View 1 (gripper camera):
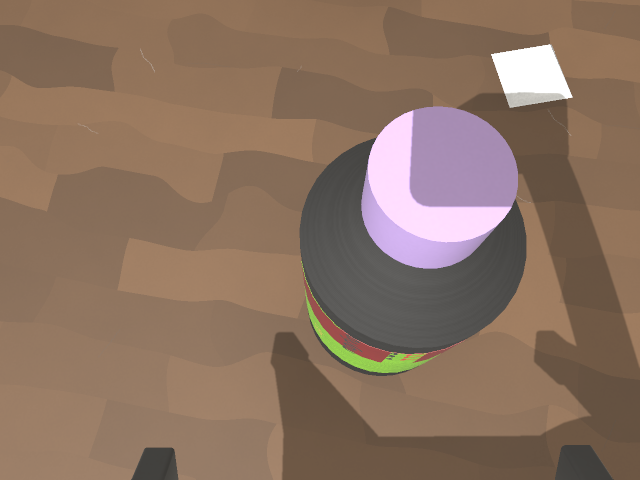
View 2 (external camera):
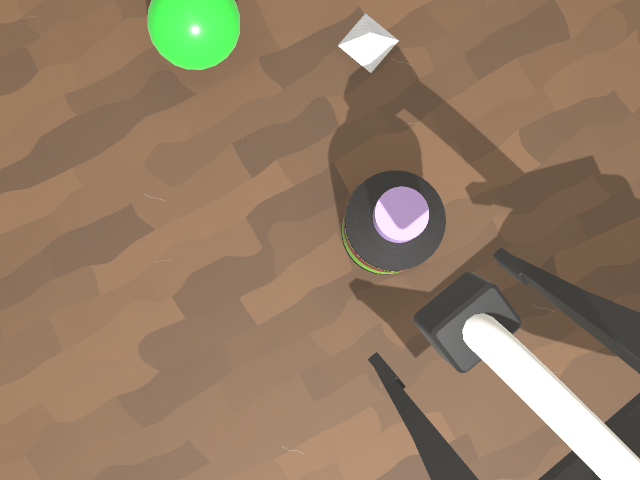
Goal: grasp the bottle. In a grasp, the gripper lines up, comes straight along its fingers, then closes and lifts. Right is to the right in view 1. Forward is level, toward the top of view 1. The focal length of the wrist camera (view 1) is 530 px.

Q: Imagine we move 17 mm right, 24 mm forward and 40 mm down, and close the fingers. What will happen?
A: A finger catches its edge, and pushes it aside.

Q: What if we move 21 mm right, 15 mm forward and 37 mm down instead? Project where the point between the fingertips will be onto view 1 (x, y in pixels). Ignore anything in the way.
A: (426, 400)

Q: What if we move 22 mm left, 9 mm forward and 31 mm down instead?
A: (279, 420)

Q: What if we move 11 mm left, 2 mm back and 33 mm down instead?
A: (316, 462)

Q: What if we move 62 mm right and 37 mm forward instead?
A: (616, 297)

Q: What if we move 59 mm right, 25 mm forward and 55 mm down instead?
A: (528, 369)

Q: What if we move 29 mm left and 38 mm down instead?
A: (254, 453)
